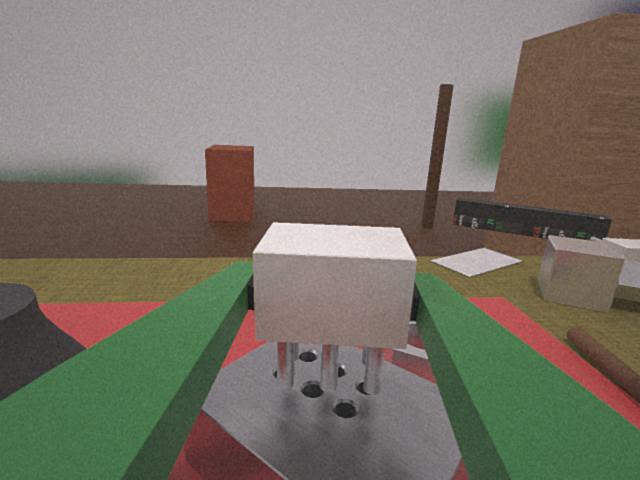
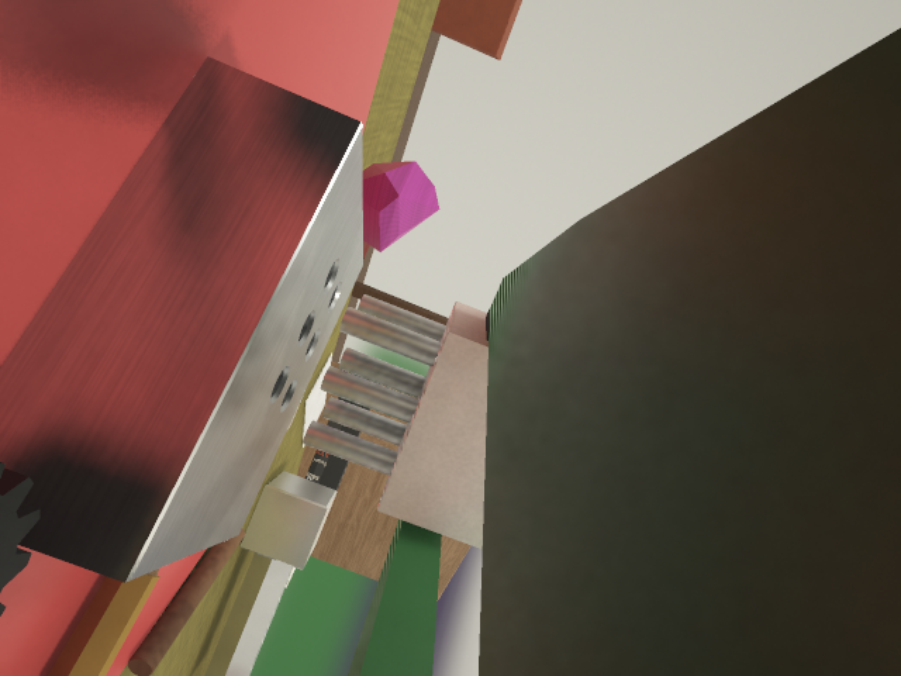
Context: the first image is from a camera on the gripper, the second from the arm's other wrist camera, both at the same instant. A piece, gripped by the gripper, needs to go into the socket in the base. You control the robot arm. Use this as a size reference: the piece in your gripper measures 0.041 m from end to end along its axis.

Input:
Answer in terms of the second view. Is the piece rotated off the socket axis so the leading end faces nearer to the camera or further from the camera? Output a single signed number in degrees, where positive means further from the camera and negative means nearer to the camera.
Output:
+1
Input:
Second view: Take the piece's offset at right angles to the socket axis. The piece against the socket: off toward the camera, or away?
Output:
toward the camera
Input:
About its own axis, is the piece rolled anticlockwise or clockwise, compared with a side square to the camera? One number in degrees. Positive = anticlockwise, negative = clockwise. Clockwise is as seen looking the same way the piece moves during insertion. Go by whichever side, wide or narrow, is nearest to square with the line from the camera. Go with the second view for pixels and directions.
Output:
+24
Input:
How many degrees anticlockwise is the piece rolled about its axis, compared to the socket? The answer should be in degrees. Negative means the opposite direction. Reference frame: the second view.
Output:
+35
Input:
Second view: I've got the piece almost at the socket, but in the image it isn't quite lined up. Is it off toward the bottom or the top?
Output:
bottom
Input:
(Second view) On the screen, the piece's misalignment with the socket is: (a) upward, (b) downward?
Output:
(b) downward
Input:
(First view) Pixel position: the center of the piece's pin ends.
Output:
[329, 372]
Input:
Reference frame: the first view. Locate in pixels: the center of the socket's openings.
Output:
[324, 379]
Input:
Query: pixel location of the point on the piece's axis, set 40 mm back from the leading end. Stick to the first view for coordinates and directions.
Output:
[334, 242]
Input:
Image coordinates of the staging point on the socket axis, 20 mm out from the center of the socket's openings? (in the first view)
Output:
[328, 323]
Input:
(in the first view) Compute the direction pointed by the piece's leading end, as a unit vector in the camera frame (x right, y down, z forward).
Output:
[-0.03, 0.95, 0.31]
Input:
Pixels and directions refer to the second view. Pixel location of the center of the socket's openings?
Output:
[309, 337]
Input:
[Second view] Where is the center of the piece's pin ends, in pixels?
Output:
[335, 367]
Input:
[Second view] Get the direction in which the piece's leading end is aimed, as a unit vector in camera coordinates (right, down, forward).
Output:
[-0.93, -0.36, -0.05]
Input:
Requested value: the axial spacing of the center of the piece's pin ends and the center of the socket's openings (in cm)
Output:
0.8 cm
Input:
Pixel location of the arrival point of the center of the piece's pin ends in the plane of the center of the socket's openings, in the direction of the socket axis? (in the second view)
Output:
[297, 352]
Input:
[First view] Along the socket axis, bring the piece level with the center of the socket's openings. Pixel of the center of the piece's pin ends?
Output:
[328, 394]
